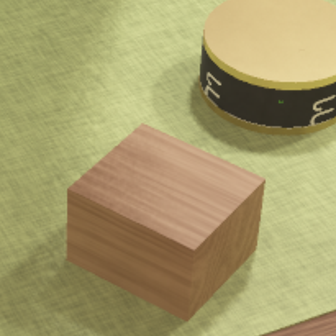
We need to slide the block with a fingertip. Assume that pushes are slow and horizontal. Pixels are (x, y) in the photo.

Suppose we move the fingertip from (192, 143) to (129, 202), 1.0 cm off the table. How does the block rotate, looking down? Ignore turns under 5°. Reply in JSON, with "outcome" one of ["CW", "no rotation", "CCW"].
{"outcome": "CCW"}
